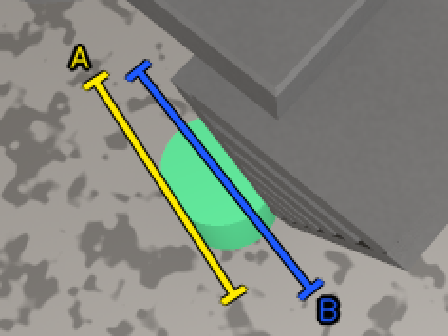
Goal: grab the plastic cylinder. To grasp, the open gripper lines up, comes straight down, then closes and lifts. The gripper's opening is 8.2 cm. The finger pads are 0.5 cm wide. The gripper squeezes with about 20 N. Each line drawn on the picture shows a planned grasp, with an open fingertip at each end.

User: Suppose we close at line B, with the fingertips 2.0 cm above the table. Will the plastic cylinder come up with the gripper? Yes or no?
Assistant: Yes
